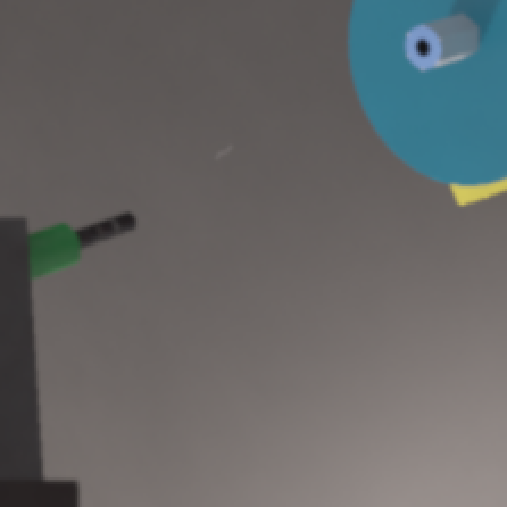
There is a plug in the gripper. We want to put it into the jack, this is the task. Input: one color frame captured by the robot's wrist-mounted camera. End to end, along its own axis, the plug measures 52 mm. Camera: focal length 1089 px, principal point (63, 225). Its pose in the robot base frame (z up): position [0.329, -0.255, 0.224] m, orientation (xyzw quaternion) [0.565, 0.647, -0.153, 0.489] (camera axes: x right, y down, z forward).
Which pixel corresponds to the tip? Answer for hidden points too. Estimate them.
(132, 220)
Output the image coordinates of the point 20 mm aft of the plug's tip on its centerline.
(39, 253)
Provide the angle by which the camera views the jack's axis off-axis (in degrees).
42.1°
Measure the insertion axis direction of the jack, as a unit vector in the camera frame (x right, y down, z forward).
[0.84, -0.28, 0.47]
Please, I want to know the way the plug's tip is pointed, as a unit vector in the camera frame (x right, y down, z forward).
[0.83, -0.29, 0.48]
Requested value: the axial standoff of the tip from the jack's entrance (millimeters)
84 mm
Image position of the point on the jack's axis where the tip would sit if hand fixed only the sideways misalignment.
(105, 141)
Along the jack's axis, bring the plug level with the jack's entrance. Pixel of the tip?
(446, 112)
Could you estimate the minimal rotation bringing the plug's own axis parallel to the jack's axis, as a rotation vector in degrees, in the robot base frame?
[1, 0, 0]
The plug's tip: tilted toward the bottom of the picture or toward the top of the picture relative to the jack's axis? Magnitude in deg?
Up, 0.8°
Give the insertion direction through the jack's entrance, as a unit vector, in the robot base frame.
[0.07, 0.05, -1.00]
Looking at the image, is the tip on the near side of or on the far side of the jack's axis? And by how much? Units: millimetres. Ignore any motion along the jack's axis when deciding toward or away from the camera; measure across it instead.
Near side, 1 mm
